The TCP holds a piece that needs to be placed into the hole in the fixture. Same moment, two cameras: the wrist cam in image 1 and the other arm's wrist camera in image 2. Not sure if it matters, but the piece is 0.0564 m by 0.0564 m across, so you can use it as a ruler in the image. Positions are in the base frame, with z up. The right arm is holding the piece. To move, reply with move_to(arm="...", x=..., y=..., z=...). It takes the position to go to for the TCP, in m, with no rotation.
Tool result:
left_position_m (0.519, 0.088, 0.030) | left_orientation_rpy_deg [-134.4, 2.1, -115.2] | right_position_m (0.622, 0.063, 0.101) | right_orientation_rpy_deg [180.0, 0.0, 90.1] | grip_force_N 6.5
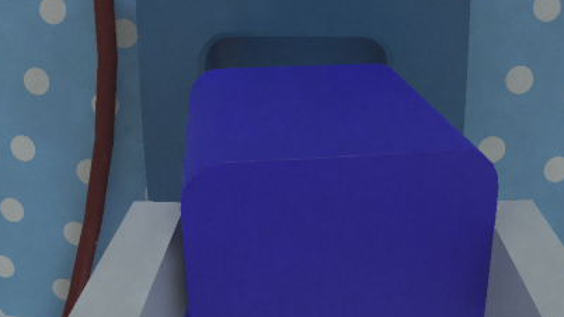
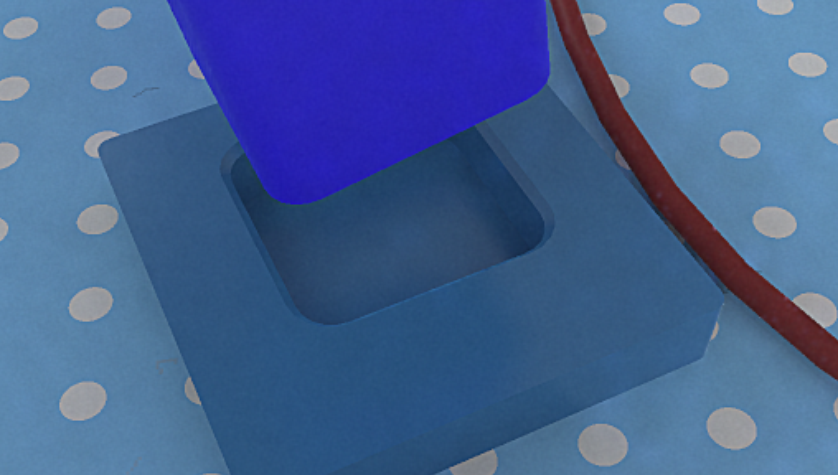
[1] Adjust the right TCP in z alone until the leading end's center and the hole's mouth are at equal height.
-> move_to(arm="right", x=0.622, y=0.063, z=0.065)
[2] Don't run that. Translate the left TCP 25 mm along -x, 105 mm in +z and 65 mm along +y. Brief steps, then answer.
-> Now at (0.519, 0.088, 0.030)
Move by (-0.025, 0.065, 0.105)
x: 0.519 - 0.025 = 0.494
y: 0.088 + 0.065 = 0.153
z: 0.030 + 0.105 = 0.135
Final answer: move_to(arm="left", x=0.494, y=0.153, z=0.135)
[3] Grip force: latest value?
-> 6.5 N
